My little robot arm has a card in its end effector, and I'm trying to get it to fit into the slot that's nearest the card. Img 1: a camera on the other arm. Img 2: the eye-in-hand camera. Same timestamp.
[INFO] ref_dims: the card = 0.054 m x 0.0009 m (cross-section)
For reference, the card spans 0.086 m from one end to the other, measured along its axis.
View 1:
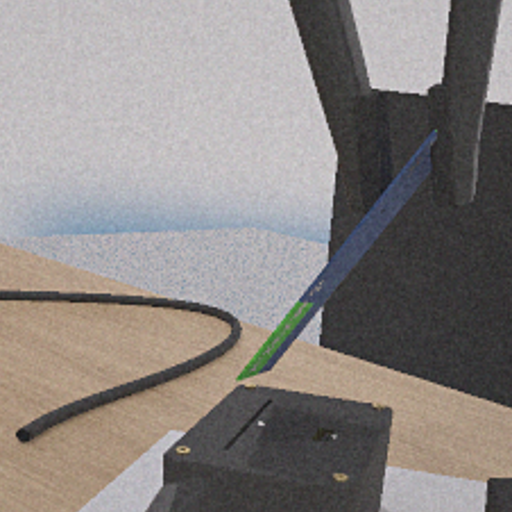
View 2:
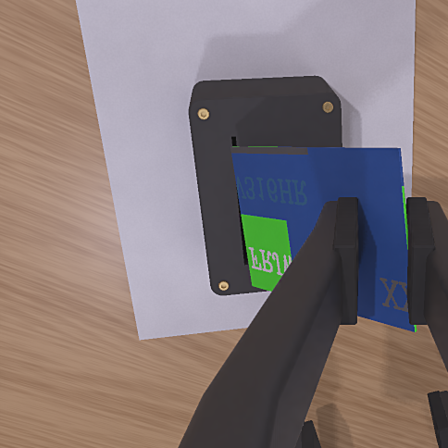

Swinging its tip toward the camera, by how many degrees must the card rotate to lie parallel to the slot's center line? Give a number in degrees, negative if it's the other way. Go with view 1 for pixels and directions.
-4
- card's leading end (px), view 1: (254, 375)
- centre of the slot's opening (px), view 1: (249, 422)
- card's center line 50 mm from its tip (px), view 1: (356, 246)
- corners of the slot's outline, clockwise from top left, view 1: (268, 399), (272, 400), (228, 449), (222, 448)
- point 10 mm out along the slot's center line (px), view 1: (251, 392)
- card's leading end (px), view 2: (242, 218)
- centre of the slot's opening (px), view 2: (240, 203)
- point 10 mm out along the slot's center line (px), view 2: (240, 212)
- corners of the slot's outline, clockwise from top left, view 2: (231, 138), (236, 138), (248, 263), (244, 263)
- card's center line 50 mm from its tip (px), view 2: (327, 231)
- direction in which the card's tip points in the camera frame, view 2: [-0.69, -0.12, 0.71]
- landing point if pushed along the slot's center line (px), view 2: (241, 203)
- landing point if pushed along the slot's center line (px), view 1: (250, 422)
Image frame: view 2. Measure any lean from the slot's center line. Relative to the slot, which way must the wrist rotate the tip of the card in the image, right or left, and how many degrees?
Right, 32 degrees
